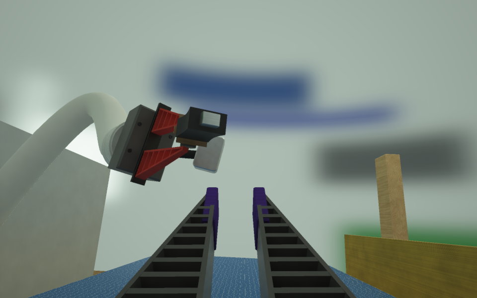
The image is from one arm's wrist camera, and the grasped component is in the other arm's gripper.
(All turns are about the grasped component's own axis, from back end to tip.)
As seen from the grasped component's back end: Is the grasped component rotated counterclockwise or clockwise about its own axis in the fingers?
Clockwise
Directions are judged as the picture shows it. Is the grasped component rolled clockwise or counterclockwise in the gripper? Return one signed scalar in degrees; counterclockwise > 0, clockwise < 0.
+11
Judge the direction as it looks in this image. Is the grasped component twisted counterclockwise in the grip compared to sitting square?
Yes
